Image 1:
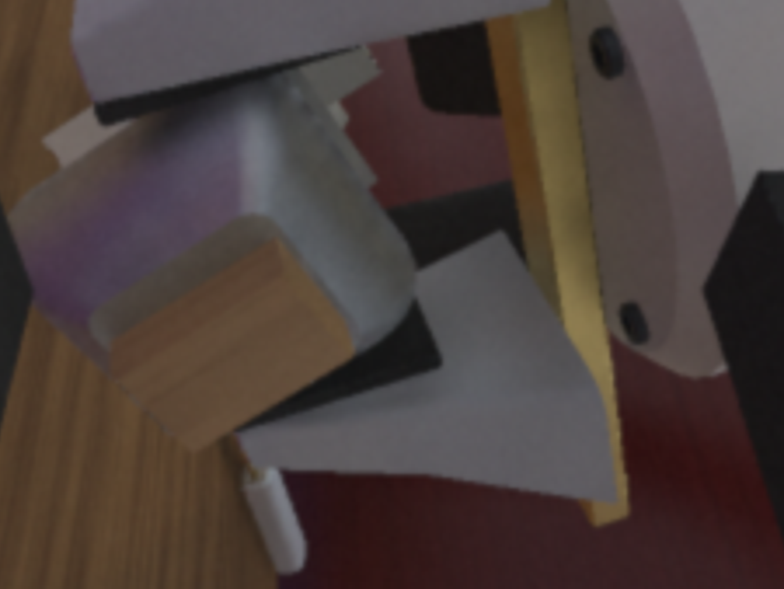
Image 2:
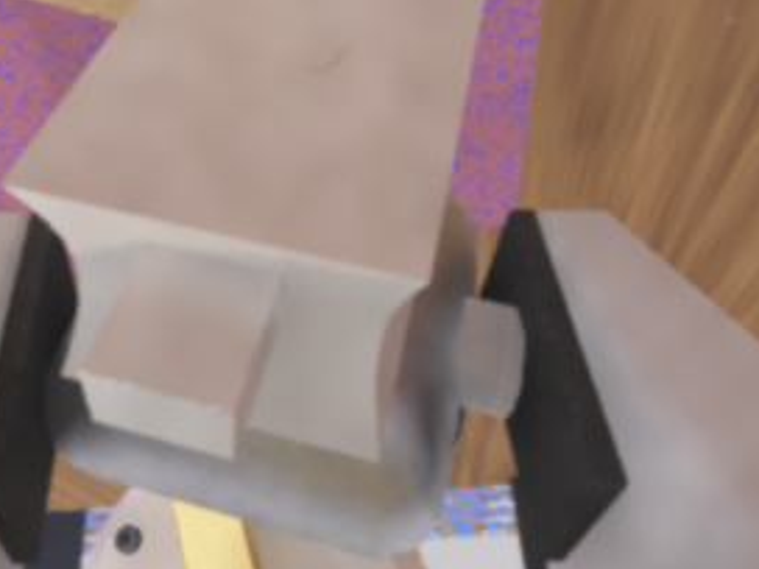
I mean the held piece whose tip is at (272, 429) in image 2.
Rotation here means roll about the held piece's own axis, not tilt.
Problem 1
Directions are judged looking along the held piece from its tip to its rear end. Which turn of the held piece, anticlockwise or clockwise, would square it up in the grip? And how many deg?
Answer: Clockwise, 17 degrees
